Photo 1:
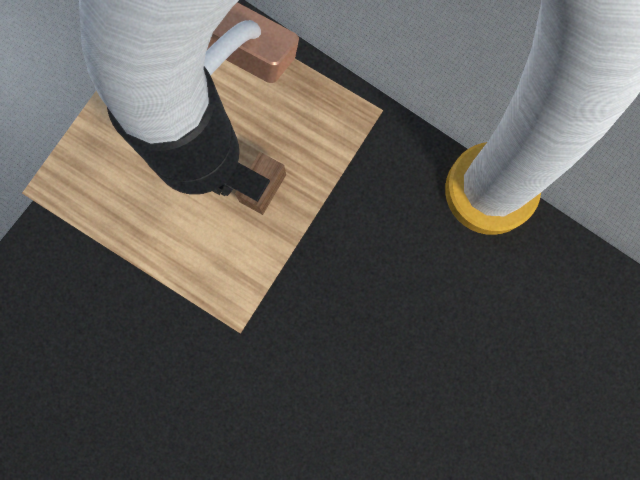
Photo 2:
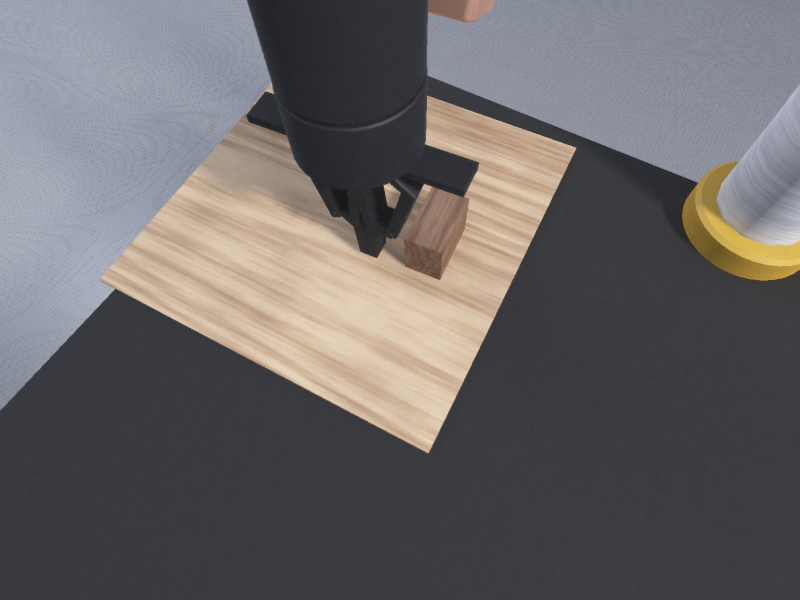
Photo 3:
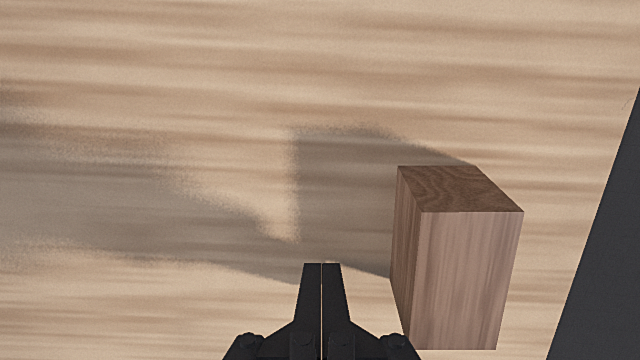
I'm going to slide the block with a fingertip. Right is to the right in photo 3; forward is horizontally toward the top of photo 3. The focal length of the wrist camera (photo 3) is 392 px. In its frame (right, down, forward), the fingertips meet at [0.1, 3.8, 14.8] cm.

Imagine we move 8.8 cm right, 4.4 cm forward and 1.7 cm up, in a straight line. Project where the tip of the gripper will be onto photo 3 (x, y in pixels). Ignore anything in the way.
[619, 192]

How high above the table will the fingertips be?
2.2 cm

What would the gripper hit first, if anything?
The block
